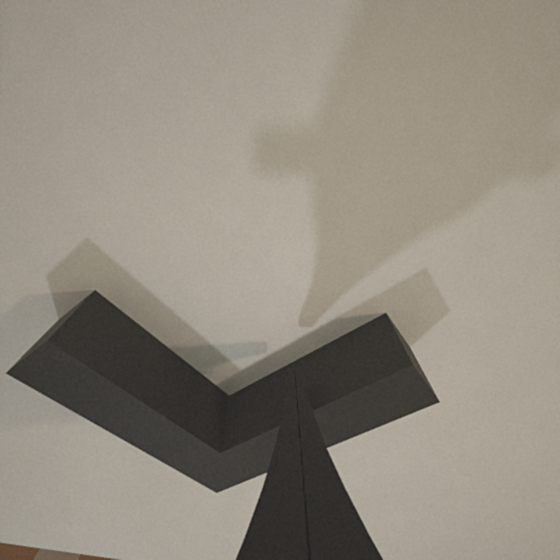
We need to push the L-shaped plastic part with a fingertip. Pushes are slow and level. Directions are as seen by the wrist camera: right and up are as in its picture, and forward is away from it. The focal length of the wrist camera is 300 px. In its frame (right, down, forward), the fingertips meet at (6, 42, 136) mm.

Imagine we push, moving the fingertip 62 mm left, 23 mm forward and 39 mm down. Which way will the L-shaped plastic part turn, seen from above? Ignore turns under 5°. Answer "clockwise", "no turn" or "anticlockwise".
no turn
